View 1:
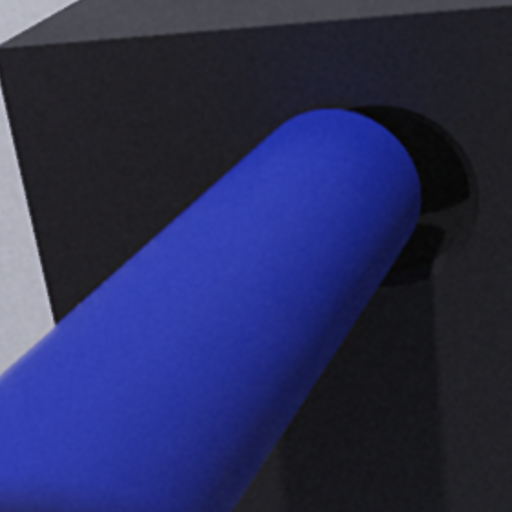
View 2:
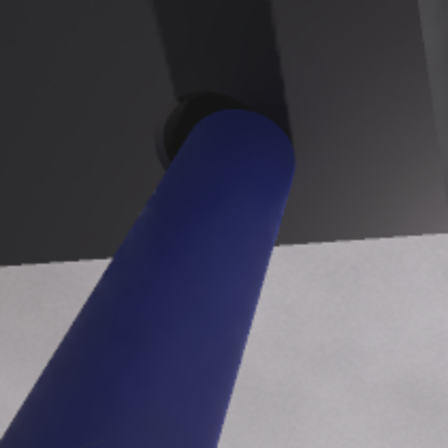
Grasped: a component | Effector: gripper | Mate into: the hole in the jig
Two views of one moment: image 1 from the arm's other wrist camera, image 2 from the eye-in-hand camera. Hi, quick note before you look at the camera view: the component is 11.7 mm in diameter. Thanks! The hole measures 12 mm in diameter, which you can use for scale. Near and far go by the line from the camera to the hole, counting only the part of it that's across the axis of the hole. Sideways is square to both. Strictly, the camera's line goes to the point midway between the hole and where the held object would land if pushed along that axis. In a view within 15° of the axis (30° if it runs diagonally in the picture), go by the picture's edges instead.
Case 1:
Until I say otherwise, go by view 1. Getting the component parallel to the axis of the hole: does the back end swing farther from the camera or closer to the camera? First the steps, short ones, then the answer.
Tip at (337, 191)
30 mm back along its center line: (155, 404)
If it were straight, that would be at (232, 401)
The difference has a component of 35.0 px farther from the camera
At about 18.48 px/mm, that's 35.0 / 18.48 = 1.9 mm
Its back end leans asin(1.9 / 30) = 4° that way, so its tip points closer to the camera
=> Closer
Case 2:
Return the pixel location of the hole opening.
(382, 197)
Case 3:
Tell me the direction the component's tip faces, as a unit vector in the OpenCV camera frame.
[0.13, -0.32, 0.94]
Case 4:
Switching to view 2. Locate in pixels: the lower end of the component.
(241, 159)
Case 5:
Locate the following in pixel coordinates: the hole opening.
(216, 149)
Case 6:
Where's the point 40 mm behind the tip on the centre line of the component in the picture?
(136, 399)
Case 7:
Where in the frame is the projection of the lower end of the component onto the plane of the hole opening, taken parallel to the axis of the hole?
(243, 156)
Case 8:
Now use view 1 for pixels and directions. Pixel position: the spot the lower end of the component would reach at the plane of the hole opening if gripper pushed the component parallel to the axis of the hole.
(339, 187)
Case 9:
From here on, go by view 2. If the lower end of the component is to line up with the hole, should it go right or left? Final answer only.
Left
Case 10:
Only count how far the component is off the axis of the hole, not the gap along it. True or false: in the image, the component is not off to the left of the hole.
True
